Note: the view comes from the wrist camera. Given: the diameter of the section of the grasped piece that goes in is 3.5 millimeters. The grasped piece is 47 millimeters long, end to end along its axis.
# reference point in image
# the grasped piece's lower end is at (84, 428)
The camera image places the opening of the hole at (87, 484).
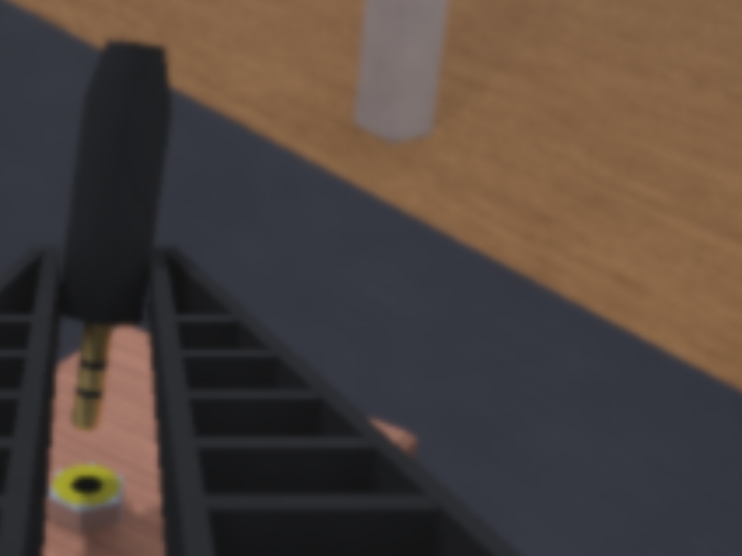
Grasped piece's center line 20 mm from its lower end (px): (106, 267)
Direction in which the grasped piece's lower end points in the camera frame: [-0.13, 0.98, 0.16]
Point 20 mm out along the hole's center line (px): (86, 345)
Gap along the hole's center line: 8 mm
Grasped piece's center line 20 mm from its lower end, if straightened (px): (83, 282)
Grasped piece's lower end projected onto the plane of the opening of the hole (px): (84, 481)
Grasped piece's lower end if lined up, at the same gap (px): (86, 431)
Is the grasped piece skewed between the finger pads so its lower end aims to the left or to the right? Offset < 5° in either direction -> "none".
Left
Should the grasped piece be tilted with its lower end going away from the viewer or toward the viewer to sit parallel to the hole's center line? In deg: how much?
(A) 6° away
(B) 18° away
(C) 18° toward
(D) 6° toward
B
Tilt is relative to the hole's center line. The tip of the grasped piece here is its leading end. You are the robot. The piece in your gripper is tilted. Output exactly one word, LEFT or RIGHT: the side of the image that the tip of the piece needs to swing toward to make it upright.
RIGHT
